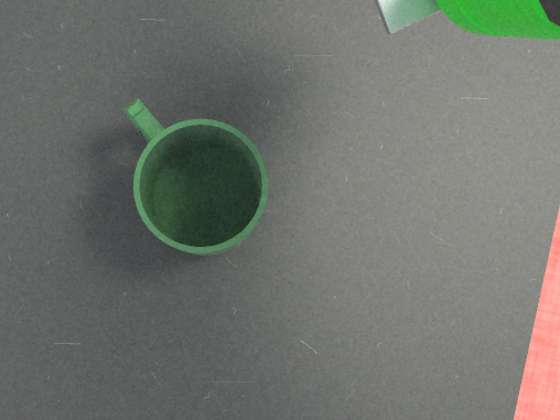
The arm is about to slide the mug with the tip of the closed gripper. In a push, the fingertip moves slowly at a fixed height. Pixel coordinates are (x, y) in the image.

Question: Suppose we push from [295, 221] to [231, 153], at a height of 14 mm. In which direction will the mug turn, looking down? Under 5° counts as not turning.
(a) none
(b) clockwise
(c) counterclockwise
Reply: c
